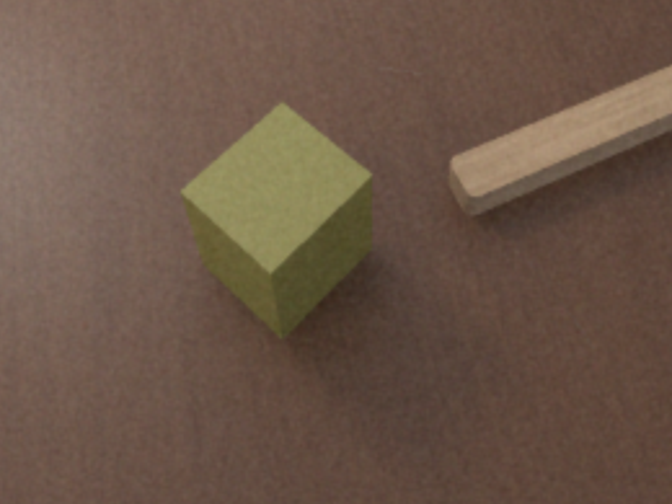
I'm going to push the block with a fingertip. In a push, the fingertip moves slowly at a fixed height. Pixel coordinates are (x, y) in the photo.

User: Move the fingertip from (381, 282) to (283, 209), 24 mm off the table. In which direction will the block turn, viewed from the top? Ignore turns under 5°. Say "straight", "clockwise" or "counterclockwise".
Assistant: counterclockwise

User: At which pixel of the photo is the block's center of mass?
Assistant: (282, 222)
